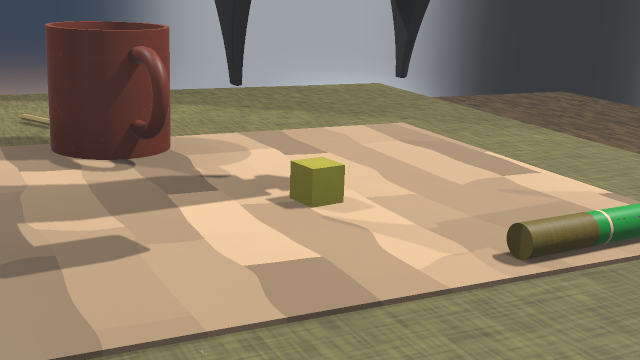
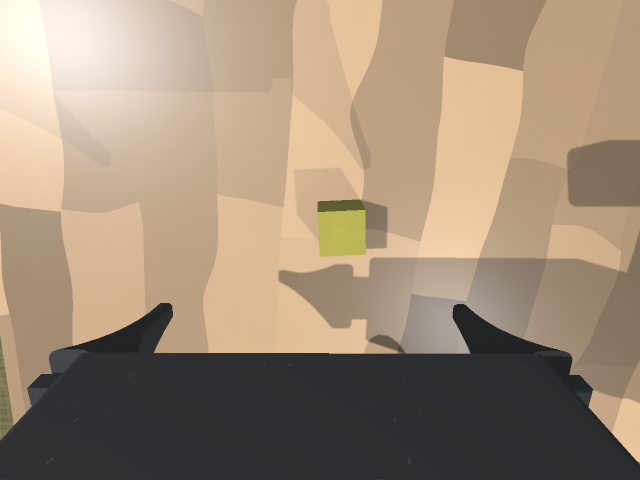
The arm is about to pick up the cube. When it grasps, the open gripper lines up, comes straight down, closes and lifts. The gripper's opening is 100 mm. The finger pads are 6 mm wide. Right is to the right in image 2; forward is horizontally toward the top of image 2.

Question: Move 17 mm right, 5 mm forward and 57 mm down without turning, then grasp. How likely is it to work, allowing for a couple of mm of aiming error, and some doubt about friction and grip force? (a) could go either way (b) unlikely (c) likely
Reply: a

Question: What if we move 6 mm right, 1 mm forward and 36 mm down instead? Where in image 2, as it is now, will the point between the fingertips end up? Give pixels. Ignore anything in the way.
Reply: [327, 270]

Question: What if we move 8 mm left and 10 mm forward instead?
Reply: [291, 285]
